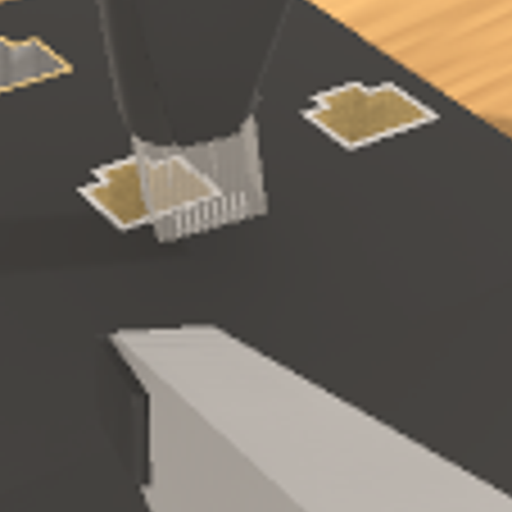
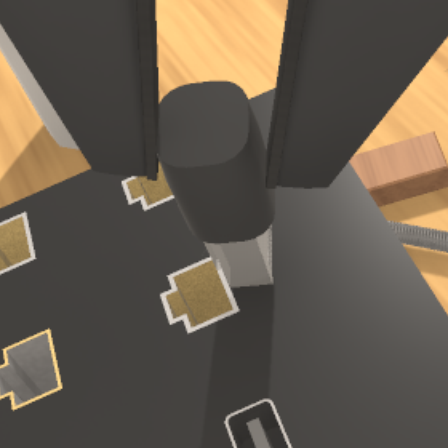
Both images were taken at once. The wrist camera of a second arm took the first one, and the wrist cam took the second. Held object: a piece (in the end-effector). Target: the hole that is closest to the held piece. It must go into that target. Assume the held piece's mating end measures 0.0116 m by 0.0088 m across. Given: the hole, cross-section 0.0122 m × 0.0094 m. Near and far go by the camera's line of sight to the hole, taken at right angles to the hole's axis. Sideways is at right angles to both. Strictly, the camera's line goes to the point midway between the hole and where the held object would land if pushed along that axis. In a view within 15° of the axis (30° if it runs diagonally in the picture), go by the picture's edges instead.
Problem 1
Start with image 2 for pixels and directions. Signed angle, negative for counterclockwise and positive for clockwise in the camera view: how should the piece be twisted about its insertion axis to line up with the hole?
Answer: -21°

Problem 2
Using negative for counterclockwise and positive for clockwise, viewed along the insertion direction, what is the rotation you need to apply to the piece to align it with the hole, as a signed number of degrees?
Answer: -21°

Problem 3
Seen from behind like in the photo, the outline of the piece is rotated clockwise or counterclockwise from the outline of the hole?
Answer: clockwise

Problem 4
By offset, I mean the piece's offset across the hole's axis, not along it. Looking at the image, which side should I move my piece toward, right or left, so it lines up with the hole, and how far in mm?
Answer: Left, 10 mm

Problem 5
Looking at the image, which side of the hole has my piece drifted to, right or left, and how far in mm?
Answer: Right, 10 mm

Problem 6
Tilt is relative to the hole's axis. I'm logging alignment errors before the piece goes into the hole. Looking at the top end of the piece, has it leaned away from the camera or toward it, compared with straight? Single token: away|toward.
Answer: toward

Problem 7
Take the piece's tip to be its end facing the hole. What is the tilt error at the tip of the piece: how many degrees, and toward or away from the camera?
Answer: 15° away from the camera
